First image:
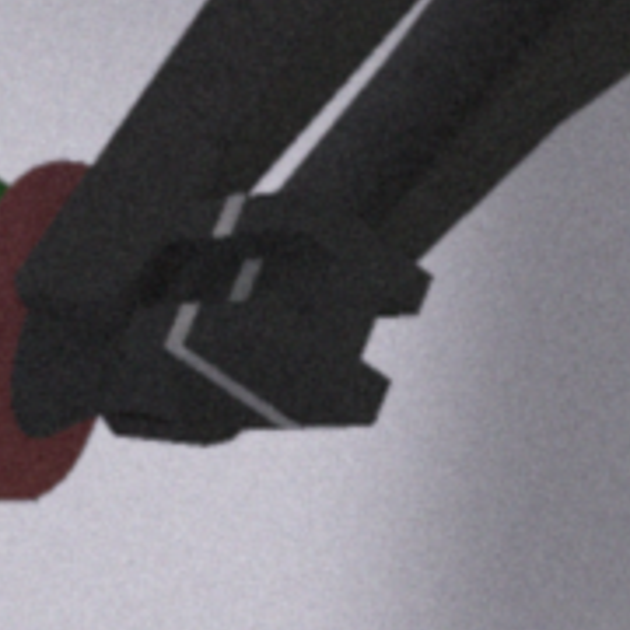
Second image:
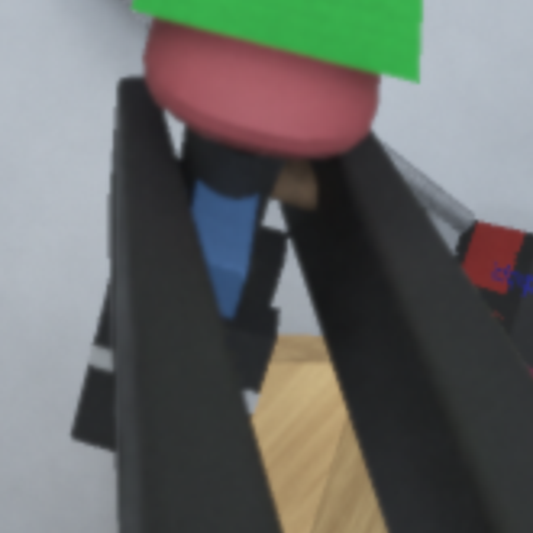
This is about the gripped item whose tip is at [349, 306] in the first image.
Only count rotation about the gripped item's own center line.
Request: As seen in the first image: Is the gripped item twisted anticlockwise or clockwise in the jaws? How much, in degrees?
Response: 17.5 deg anticlockwise
